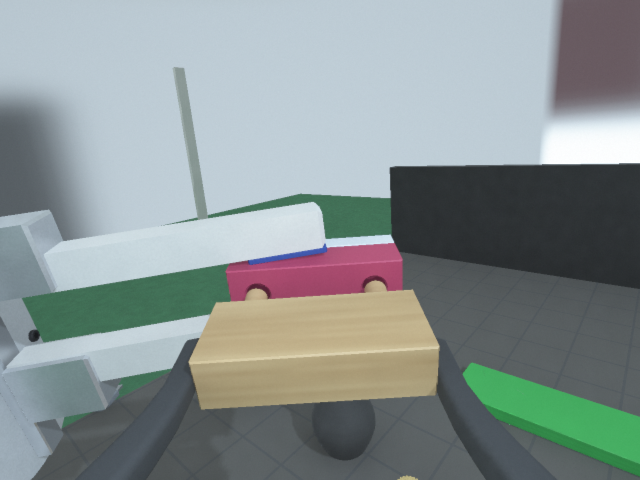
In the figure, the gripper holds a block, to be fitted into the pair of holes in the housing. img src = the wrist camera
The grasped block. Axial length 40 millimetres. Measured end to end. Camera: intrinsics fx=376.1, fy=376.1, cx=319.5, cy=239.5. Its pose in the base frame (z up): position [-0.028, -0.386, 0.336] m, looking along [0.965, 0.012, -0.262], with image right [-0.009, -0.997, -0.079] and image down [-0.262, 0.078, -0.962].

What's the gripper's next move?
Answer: It's lined up and straight, so slide it straight in.
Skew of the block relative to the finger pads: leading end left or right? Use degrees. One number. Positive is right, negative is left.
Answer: 0
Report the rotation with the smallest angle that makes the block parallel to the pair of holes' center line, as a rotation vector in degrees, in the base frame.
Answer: [0, 0, 0]
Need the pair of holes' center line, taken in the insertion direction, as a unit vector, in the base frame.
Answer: [0.99, -0.01, 0.12]
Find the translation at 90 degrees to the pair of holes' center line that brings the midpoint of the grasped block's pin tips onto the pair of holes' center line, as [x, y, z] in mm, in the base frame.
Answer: [0.0, 0.0, -0.4]
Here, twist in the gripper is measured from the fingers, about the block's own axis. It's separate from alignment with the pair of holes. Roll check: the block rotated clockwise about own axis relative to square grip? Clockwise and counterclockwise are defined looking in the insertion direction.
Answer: no
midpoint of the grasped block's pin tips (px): (315, 293)
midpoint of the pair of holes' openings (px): (315, 291)
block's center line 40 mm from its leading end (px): (315, 379)
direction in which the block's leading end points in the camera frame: [-0.01, -0.38, 0.93]
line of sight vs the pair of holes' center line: 30°
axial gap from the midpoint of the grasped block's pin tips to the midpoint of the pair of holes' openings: 0.19 cm
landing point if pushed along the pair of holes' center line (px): (315, 290)
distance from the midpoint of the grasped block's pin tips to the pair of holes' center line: 0.04 cm
